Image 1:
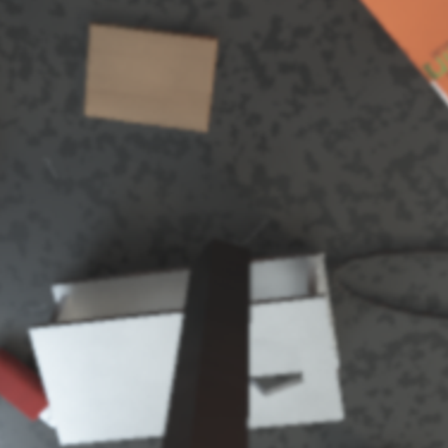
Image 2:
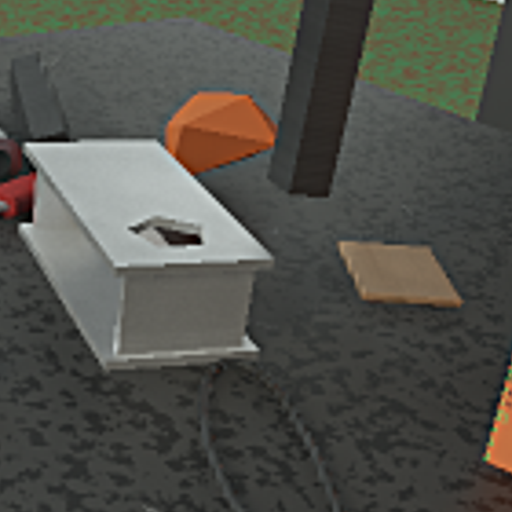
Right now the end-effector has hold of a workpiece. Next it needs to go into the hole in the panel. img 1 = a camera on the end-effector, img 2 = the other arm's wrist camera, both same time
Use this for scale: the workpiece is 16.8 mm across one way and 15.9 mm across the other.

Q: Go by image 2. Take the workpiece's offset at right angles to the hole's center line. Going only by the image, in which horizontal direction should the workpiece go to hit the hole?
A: Leftward

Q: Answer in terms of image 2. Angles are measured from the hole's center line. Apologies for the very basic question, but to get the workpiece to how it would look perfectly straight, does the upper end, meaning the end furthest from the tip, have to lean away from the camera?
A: Yes

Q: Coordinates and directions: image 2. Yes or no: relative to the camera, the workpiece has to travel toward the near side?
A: Yes

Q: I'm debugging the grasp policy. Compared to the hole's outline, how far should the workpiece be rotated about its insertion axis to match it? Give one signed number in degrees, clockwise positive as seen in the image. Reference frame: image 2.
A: -10.1°

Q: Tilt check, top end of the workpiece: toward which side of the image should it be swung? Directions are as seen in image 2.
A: Left
